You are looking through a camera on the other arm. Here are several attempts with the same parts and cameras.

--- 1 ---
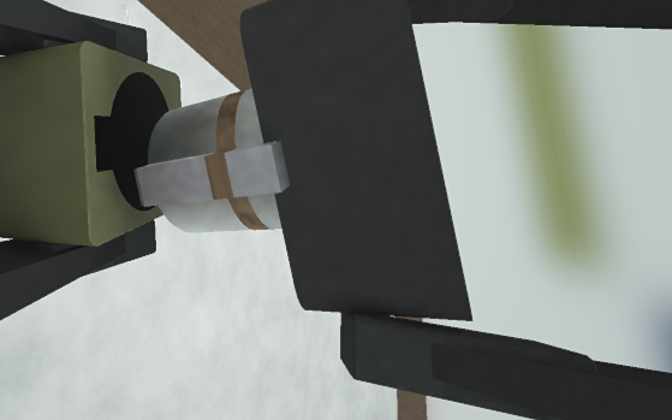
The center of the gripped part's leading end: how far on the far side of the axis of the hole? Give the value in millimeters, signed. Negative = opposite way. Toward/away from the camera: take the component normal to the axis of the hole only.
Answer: 5
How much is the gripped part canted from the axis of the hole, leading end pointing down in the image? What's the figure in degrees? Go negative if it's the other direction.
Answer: 8
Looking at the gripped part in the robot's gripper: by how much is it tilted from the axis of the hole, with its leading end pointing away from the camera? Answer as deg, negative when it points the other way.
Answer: 10
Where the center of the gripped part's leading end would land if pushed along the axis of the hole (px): (156, 170)

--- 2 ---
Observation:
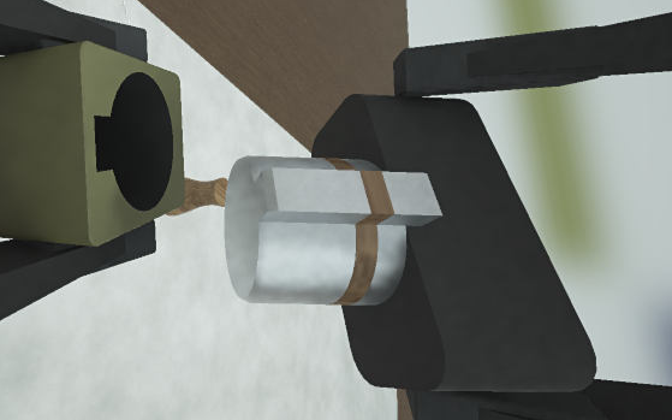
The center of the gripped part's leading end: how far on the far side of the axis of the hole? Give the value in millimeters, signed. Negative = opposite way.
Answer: 0
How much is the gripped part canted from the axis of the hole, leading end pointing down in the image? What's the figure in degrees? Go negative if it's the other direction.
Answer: -2
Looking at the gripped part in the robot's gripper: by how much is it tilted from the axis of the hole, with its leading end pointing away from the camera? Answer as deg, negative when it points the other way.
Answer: -28
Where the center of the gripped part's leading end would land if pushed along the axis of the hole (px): (145, 221)
